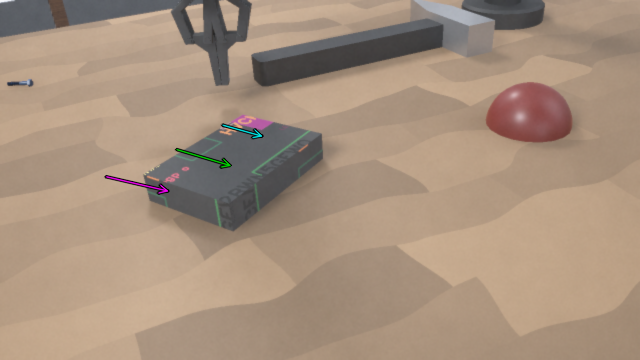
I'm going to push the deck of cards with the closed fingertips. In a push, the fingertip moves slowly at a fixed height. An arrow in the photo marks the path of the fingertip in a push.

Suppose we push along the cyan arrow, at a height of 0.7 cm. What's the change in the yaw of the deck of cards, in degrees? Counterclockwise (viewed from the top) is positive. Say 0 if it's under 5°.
-18

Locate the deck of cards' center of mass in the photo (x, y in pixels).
(238, 165)
